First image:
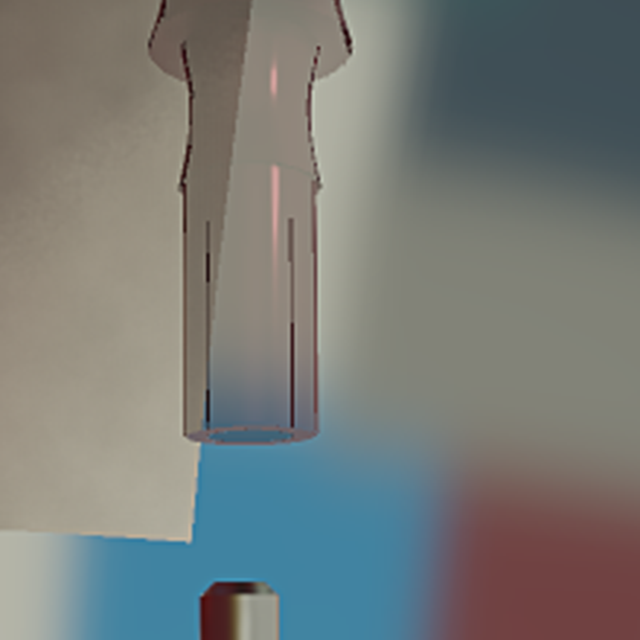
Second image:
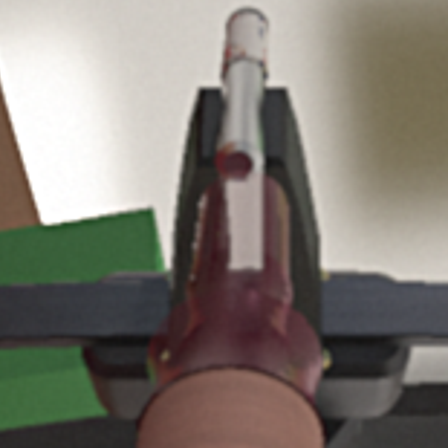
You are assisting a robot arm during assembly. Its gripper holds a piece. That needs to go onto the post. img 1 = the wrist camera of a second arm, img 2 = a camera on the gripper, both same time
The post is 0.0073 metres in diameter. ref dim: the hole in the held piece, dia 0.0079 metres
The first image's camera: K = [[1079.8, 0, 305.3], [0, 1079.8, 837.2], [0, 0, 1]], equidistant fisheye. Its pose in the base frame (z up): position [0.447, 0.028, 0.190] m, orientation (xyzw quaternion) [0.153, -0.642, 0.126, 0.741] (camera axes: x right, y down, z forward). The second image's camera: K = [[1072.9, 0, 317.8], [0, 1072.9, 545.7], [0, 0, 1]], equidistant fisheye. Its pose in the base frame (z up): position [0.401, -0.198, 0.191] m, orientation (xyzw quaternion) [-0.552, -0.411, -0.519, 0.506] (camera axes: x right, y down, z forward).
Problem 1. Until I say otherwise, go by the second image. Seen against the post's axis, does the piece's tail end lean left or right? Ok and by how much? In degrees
1 deg left
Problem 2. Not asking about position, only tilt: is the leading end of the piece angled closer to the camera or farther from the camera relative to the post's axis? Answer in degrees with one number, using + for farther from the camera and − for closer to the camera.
-1
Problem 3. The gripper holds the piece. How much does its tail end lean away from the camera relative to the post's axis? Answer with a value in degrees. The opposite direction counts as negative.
1
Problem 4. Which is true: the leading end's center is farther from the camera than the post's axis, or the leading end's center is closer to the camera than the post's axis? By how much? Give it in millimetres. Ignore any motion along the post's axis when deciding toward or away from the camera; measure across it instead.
1.2 mm farther
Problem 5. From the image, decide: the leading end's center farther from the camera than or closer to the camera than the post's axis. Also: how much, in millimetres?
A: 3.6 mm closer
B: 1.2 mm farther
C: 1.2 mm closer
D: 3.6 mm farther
B
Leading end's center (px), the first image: (250, 436)
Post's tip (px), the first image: (239, 582)
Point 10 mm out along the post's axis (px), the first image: (239, 475)
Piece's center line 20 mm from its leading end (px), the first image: (249, 233)
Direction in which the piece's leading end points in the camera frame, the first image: [0.01, 0.98, 0.22]
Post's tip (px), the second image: (238, 164)
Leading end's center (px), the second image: (244, 207)
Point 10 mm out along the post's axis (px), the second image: (237, 189)
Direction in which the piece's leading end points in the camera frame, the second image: [-0.03, -0.69, 0.72]
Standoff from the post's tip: 13.5 mm
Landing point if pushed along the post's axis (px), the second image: (245, 172)
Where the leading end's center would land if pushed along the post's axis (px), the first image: (250, 581)
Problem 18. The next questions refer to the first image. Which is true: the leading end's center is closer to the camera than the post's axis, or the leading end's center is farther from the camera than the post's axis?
Closer
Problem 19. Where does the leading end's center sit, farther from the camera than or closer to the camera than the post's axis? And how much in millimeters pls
1.3 mm closer
